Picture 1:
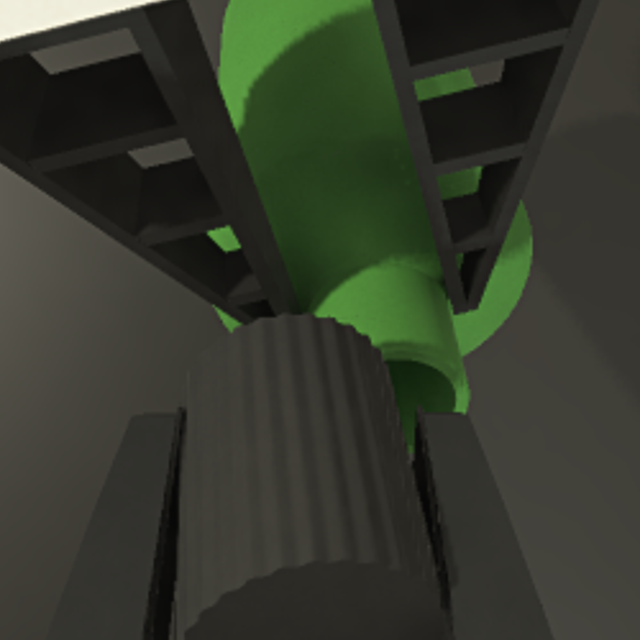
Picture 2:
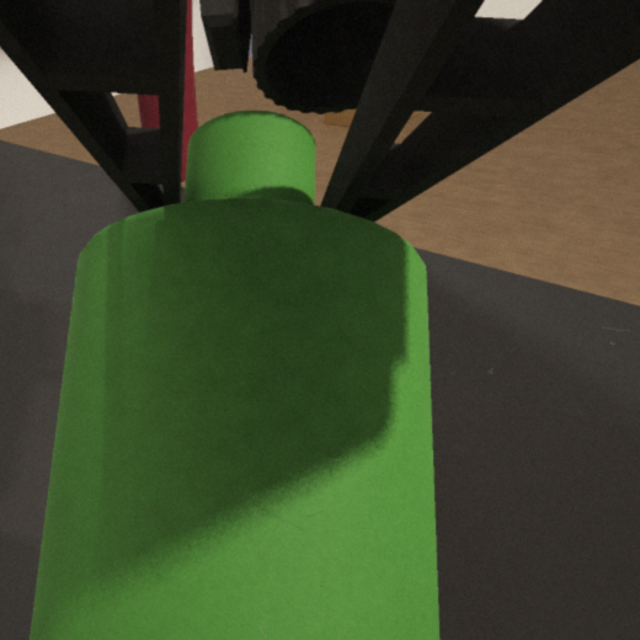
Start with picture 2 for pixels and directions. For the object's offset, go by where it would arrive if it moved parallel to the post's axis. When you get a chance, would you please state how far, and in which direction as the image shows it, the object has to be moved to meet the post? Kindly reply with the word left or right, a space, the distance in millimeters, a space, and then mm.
left 14 mm
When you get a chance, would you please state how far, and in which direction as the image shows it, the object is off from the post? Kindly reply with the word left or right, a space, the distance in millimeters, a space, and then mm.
right 14 mm
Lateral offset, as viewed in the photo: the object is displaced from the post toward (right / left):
Right
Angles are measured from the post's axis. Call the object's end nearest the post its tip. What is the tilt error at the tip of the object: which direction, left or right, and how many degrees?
Right, 4°
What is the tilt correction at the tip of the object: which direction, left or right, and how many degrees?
Left, 4°
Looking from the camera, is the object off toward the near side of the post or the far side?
Near side
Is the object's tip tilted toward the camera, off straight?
No.
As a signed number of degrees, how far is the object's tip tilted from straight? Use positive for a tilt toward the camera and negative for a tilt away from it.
-2°
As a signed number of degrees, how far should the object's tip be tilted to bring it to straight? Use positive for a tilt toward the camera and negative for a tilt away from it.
+2°
